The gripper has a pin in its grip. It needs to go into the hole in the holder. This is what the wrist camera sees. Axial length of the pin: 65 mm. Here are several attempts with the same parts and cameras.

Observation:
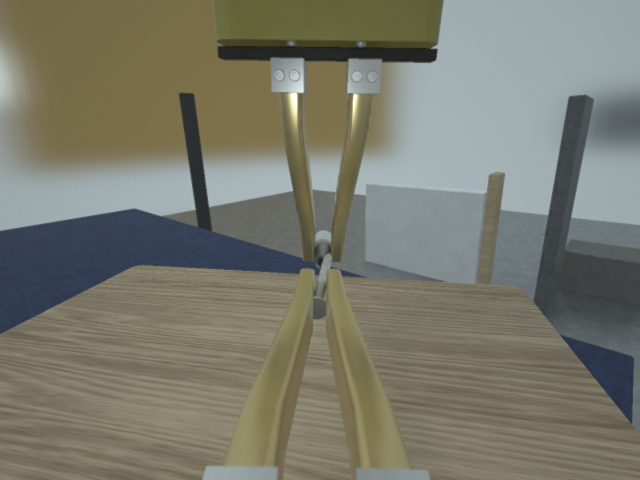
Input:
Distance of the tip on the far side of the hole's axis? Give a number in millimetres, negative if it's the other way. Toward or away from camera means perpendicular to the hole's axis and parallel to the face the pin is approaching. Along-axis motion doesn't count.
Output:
-7.0
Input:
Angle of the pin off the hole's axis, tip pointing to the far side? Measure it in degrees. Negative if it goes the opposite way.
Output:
0.8
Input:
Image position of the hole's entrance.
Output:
(322, 263)

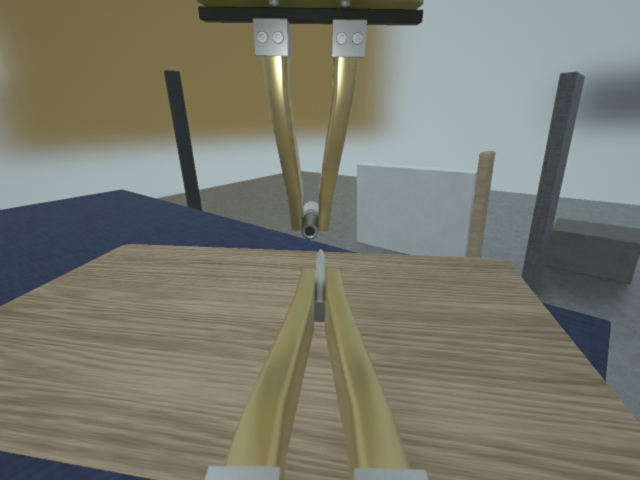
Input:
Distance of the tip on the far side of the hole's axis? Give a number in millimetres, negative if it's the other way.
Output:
7.6
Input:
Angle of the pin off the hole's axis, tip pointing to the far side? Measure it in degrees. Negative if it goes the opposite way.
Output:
0.0
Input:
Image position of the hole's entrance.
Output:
(309, 232)

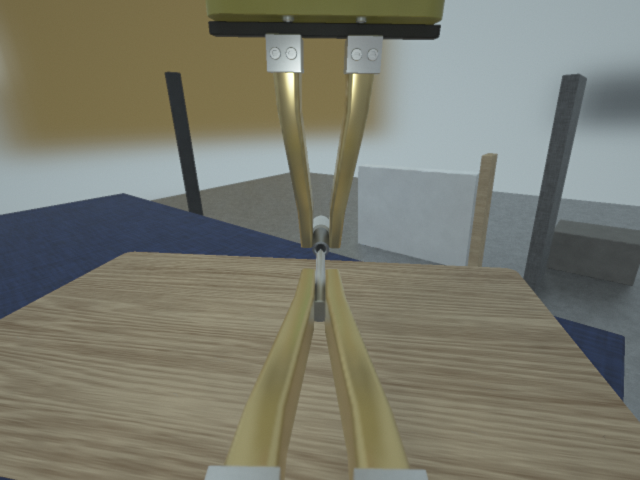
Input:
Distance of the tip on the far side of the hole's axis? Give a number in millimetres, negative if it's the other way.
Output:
0.0
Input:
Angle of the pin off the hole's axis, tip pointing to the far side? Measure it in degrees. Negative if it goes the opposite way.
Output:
0.0
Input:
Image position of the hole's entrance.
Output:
(320, 249)

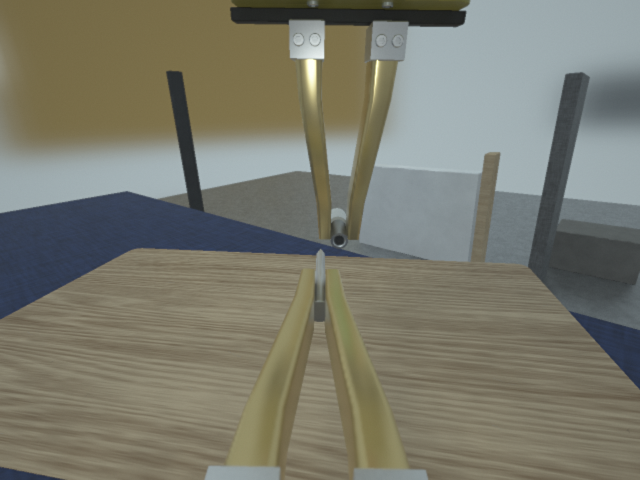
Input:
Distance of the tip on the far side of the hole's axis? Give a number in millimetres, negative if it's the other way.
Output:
5.3
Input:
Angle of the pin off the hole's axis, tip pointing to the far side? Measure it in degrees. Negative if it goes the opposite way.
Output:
0.0
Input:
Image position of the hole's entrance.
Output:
(339, 241)

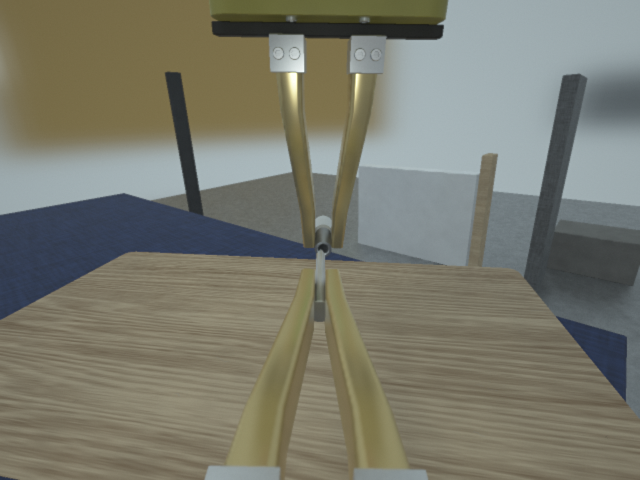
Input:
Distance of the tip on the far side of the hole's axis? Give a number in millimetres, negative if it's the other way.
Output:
0.0
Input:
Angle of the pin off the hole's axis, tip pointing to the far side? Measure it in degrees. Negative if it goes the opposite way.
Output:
0.0
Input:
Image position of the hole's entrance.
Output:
(323, 249)

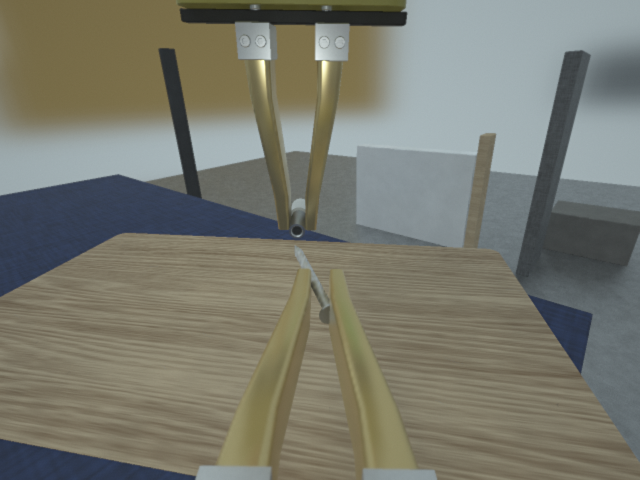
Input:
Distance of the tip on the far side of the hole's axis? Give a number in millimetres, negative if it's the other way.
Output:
1.7
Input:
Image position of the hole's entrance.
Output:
(296, 231)

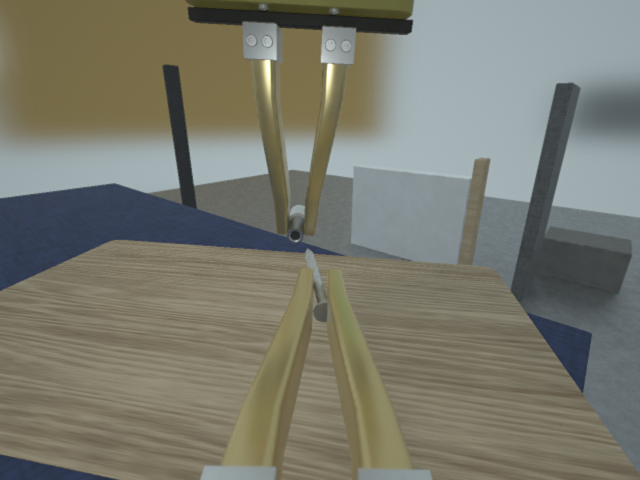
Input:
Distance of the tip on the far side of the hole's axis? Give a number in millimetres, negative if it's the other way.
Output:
3.5
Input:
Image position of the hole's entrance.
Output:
(295, 236)

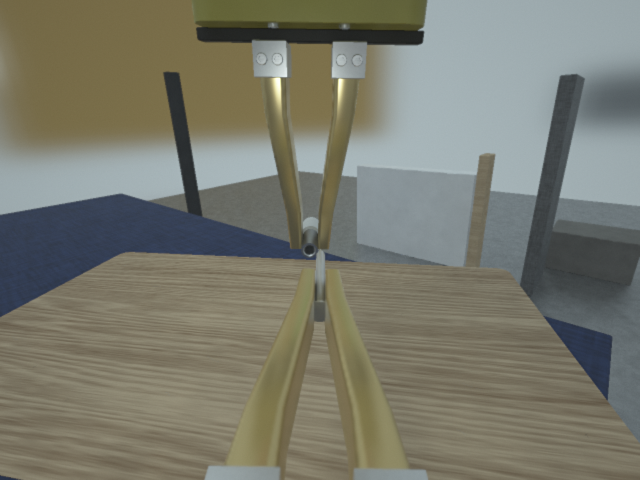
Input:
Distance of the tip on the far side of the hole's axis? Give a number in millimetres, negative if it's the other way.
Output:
-2.6
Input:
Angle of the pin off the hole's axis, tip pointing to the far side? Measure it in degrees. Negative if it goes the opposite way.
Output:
0.1
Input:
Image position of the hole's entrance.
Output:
(309, 250)
